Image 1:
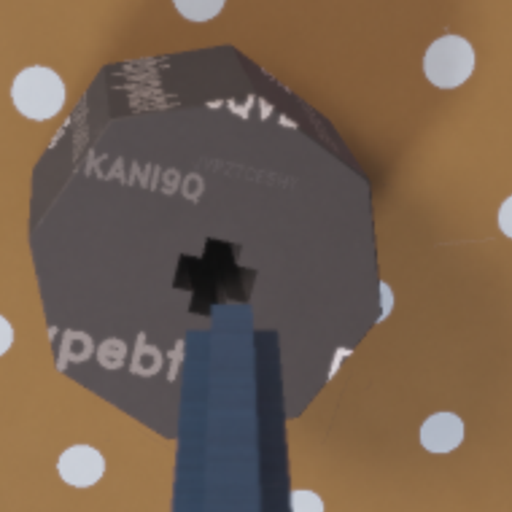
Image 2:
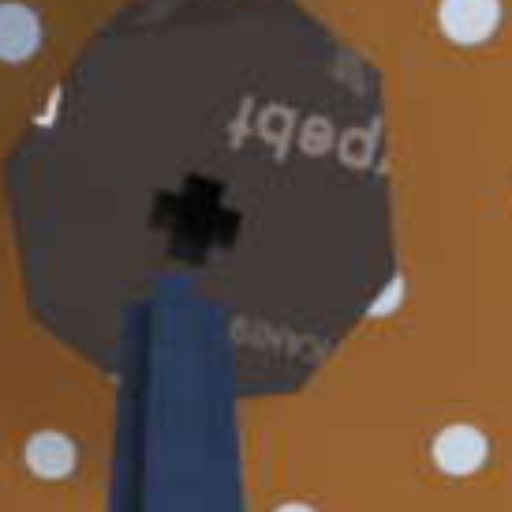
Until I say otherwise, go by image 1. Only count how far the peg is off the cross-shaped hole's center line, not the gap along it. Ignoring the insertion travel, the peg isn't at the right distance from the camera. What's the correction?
Move it farther from the camera.
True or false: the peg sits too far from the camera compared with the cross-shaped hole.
False
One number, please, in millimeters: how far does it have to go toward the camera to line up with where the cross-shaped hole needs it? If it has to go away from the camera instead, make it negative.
-3.3 mm
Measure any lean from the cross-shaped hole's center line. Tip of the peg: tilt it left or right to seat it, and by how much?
Left by 5°
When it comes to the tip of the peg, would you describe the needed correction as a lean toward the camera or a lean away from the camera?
Toward
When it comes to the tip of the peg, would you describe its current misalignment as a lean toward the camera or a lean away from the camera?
Away
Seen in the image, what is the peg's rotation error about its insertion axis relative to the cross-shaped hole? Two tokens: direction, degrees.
anticlockwise 14
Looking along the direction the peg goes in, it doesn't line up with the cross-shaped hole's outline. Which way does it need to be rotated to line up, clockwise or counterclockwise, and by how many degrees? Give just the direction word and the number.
clockwise 14
